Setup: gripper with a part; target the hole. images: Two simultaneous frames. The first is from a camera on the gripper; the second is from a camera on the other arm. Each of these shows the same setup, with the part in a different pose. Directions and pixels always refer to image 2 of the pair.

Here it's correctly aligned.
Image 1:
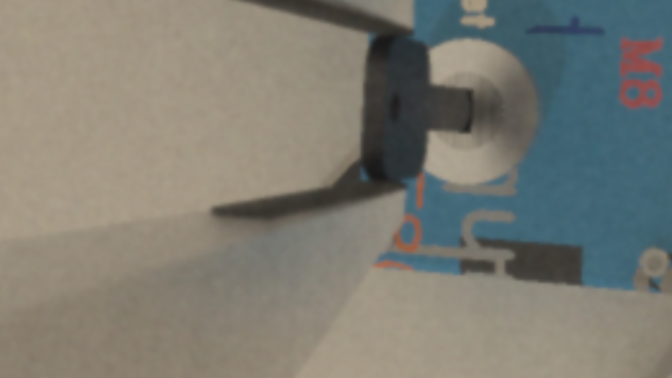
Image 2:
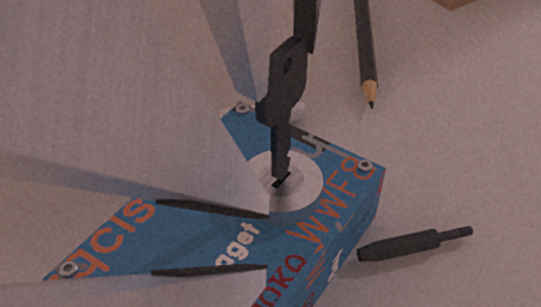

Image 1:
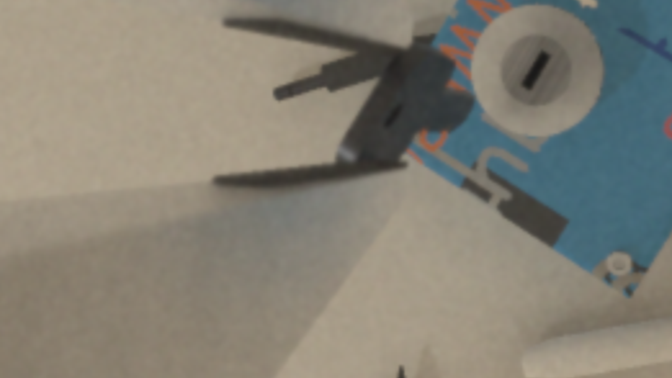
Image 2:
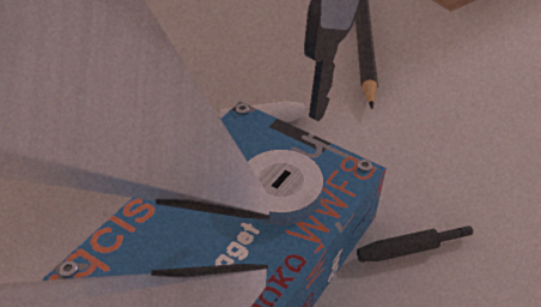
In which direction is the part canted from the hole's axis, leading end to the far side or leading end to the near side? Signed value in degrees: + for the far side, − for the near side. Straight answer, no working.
5.0

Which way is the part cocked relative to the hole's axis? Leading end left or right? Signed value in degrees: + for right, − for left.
-2.7

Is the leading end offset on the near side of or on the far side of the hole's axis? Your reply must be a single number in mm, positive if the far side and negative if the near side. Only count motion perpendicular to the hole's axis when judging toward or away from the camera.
6.8
